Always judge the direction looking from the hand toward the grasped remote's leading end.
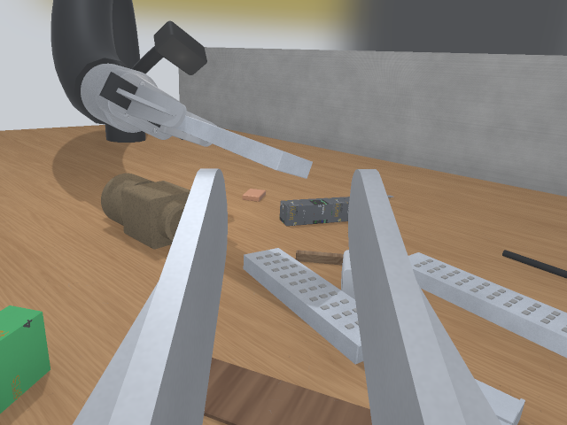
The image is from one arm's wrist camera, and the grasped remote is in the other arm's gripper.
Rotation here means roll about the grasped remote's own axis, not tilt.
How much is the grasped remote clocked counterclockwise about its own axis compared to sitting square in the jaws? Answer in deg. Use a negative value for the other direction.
-11
